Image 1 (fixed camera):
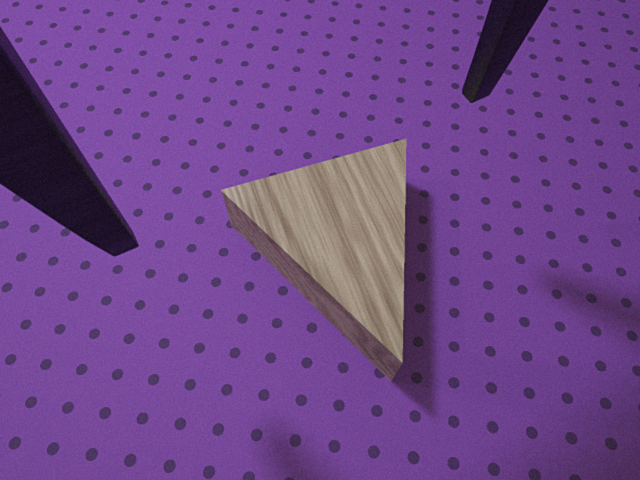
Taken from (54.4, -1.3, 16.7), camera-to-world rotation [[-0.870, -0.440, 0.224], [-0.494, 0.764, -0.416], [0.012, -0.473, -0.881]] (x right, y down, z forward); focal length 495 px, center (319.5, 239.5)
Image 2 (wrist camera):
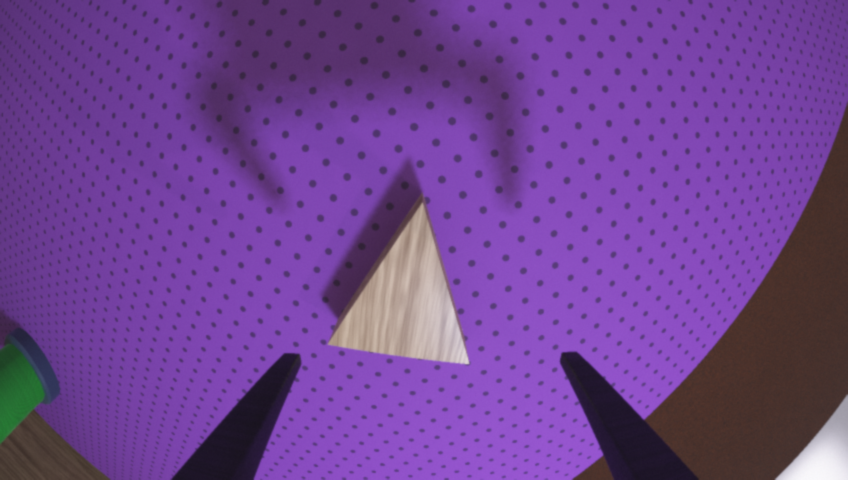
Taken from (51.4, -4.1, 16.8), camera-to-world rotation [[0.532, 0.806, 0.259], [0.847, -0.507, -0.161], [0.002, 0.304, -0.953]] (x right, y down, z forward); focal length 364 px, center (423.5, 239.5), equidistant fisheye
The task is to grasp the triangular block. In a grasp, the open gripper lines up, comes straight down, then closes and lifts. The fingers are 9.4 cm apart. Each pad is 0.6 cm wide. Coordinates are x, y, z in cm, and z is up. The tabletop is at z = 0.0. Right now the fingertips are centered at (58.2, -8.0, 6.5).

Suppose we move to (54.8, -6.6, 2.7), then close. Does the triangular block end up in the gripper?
No.

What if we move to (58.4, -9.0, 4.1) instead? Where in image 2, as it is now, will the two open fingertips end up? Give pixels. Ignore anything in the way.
(303, 337) and (523, 338)

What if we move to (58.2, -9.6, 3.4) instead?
(295, 331) and (505, 333)
